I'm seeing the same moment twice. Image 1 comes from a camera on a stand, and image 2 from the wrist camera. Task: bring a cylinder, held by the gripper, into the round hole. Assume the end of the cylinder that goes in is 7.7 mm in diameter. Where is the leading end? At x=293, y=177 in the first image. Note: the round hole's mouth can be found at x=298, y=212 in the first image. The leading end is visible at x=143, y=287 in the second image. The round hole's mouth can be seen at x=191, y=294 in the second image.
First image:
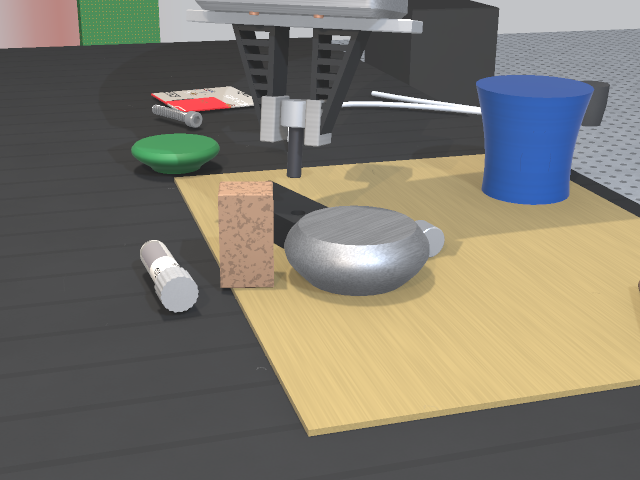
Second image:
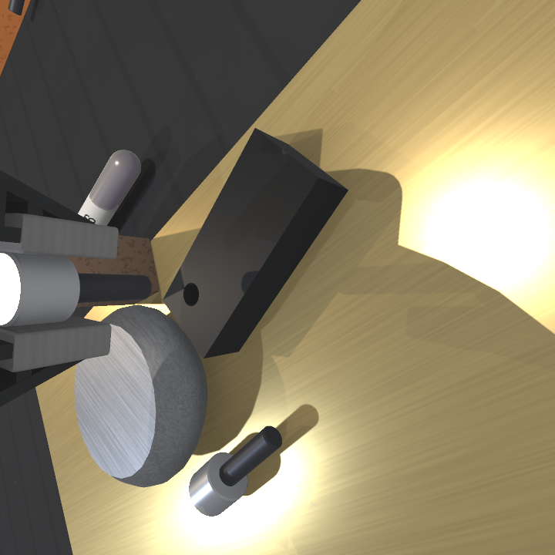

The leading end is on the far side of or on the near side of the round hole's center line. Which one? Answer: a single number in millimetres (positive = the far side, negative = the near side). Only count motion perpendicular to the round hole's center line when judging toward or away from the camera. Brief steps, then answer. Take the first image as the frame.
The first image: leading end at x=293, y=177, round hole at x=298, y=212
The second image: leading end at x=143, y=287, round hole at x=191, y=294
Let g be the gap along the axis, d the offset away from the first image's camera, and s the offset to the right in the first image
s ≈ -2.2 mm
In the first image it looks 18.6 mm out along the axis: 0.95 g + 0.32 d = 18.6
In the second image it looks 14.1 mm out along the axis: 0.76 g - 0.62 d - 0.17 s = 14.1
Solving: g = 19.1 mm, d = 1.3 mm
So: 1.3

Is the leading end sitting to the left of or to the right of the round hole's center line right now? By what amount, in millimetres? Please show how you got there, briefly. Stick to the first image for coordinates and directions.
Leading end at x=293, y=177, round hole at x=298, y=212
Gap along the axis ≈ 19.2 mm
Pushed straight in, it lands at x=293, y=211
Its miss has a component of 4.2 px left
Scale that way ≈ 1.89 px/mm
Offset = 4.2 / 1.89 = 2.2 mm
So: 2.2 mm left

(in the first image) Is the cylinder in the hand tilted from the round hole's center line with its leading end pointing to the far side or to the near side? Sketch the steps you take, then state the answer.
If it were straight, the cylinder would be seen about 73° from end-on
It's seen about 82° from end-on
Its rear end leans 82 - 73 = 9° to the far side, so its leading end points to the near side
So: Near side
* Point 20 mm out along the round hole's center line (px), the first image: x=298, y=176
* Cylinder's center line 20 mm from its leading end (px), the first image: x=295, y=139
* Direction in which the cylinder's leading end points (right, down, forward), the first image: [-0.05, 0.98, 0.20]
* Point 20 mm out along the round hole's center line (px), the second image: x=139, y=295
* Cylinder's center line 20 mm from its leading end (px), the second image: x=84, y=288
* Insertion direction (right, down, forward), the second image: [0.61, 0.02, 0.79]
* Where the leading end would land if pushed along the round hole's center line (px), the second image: x=192, y=287
